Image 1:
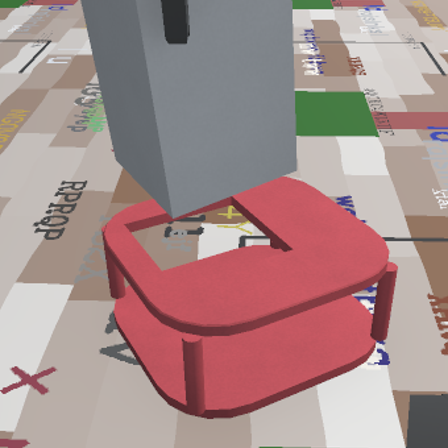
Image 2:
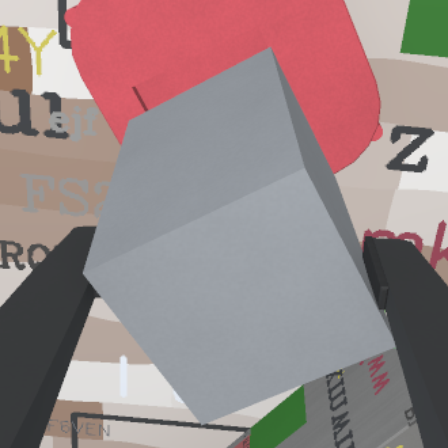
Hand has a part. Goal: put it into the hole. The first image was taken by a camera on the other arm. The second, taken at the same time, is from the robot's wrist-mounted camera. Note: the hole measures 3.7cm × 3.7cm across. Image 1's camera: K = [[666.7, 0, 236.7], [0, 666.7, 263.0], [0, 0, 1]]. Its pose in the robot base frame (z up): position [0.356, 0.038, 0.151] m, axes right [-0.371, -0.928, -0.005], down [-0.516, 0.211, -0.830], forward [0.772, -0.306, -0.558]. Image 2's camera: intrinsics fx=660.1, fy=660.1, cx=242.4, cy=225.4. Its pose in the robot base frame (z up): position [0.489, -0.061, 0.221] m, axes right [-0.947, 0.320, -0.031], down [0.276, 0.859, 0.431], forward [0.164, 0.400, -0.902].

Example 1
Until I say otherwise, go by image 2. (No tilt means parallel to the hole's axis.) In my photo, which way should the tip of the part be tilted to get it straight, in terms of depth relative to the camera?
Away from the camera
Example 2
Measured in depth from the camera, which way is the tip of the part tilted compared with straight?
Toward the camera
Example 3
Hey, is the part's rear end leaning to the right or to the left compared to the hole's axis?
right
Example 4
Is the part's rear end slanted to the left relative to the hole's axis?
no
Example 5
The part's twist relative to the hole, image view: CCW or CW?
CCW
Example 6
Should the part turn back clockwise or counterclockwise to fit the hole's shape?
clockwise
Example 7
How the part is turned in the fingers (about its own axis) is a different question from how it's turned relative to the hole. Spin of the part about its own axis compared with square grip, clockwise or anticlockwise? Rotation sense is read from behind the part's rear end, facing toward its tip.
anticlockwise
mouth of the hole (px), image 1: (206, 236)
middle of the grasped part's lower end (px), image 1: (203, 165)
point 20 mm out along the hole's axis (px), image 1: (203, 175)
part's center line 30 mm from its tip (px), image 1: (189, 56)
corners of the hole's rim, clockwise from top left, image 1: (124, 224), (231, 195), (293, 249), (174, 286)
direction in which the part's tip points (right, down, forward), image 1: [0.08, 0.78, 0.62]
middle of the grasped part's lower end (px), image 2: (235, 150)
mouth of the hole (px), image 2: (225, 119)
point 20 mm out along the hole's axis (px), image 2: (220, 143)
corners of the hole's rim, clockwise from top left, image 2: (131, 87), (258, 25), (315, 151), (196, 203)
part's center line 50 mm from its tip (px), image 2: (244, 268)
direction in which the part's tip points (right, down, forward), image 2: [-0.04, -0.50, 0.86]
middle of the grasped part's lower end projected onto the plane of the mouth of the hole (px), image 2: (239, 120)
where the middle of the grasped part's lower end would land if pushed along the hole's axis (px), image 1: (206, 243)
